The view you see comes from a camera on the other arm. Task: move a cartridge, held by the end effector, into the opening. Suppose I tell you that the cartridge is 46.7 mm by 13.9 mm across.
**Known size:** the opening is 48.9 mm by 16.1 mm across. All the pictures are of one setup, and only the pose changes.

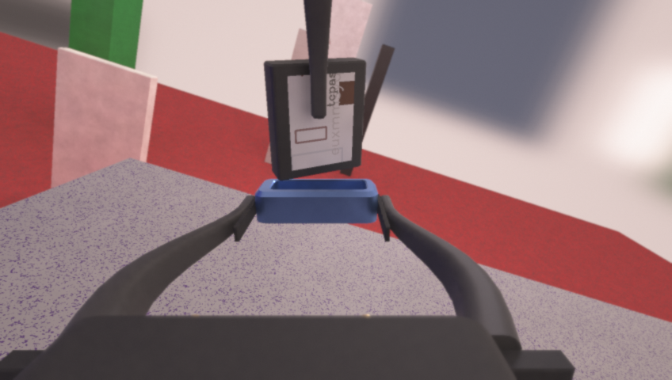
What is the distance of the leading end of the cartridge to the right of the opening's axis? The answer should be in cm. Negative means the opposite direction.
-0.06
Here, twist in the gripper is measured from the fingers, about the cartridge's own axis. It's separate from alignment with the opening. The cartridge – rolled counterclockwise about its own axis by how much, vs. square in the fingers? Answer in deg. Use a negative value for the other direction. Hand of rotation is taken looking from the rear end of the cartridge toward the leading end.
23
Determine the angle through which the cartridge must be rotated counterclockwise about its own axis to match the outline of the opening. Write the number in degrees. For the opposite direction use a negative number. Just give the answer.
-26
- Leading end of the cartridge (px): (317, 168)
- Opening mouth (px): (319, 184)

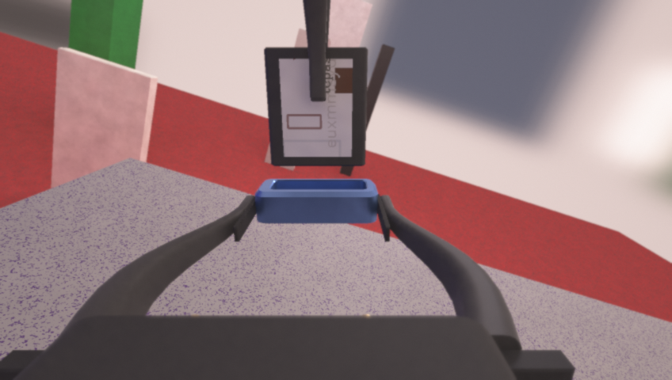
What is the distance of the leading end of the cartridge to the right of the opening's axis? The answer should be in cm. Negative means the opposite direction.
0.00
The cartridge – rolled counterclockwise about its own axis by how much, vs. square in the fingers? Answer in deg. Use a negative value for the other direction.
0
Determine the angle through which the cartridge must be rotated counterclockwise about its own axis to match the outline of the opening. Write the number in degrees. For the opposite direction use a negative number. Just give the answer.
0
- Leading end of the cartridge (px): (318, 163)
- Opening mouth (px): (319, 184)

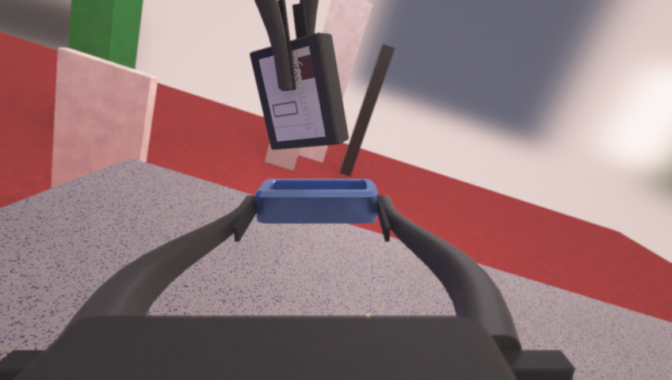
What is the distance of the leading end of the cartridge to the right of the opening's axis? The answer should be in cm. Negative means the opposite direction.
-0.50
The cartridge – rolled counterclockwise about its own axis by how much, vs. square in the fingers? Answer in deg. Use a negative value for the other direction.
0
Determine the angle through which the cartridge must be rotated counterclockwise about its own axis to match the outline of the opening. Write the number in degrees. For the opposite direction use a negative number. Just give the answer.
29
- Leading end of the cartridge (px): (309, 145)
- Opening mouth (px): (319, 184)

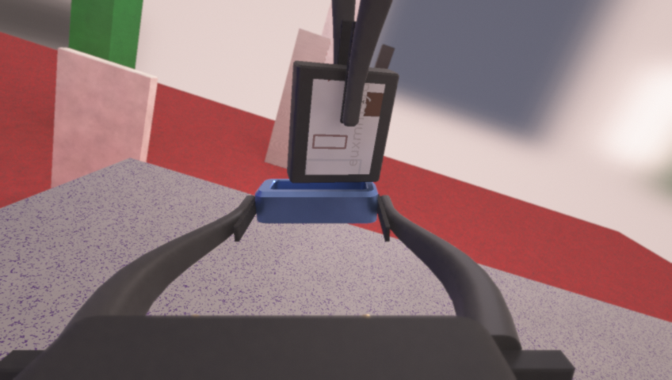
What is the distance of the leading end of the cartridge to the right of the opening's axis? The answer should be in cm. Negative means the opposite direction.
0.73
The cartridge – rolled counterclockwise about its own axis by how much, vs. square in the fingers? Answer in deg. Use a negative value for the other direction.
0
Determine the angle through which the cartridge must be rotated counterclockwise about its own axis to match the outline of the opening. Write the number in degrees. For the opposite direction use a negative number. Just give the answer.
-16
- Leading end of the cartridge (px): (333, 177)
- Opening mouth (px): (319, 184)
